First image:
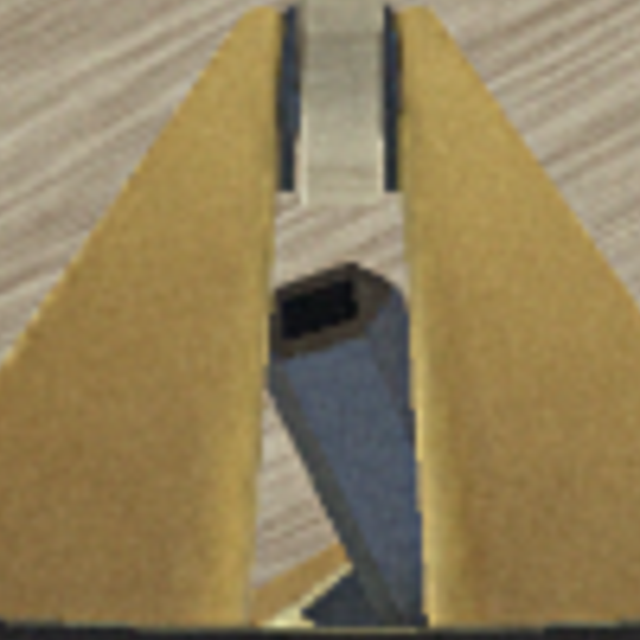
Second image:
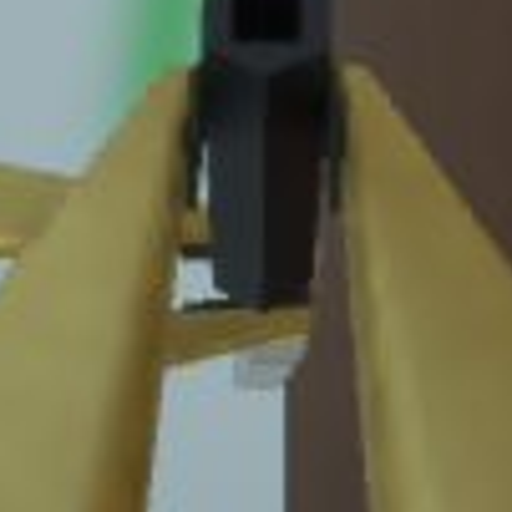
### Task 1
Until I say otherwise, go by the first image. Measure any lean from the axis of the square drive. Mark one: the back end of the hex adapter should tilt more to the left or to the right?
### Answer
left
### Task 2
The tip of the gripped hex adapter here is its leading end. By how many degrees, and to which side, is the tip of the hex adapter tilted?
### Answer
19° to the left
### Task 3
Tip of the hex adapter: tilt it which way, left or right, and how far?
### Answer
19° to the right
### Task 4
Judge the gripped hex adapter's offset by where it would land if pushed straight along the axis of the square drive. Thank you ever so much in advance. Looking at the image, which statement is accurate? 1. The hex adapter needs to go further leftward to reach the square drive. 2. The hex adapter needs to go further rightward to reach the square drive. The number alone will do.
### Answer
2
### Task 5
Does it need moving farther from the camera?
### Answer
Yes.
